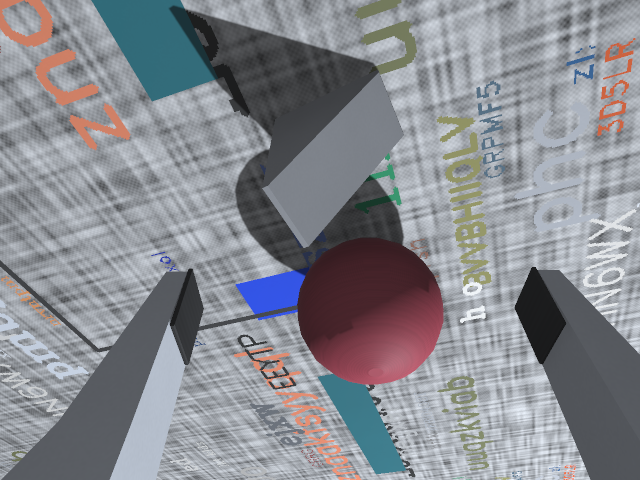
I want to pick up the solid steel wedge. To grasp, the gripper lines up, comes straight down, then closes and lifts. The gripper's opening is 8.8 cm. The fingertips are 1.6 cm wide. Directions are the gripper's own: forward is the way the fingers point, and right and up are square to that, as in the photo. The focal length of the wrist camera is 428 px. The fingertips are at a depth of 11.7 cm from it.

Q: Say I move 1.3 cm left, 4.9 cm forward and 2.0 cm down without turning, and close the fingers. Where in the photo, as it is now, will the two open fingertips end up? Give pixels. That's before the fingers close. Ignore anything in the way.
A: [203, 231] and [429, 229]

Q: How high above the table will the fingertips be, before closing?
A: 3.2 cm

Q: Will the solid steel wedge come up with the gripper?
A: No.

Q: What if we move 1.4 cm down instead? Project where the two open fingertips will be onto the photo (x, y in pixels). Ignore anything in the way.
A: [207, 320] and [508, 319]
